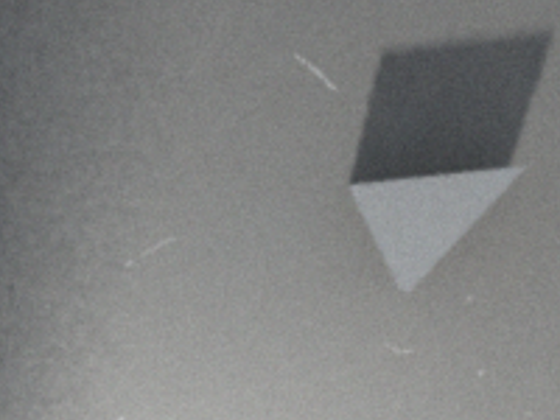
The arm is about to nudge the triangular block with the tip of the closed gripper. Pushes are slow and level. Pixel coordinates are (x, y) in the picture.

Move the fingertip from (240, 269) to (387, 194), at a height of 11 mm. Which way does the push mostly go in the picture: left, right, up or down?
right

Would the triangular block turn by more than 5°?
Yes.
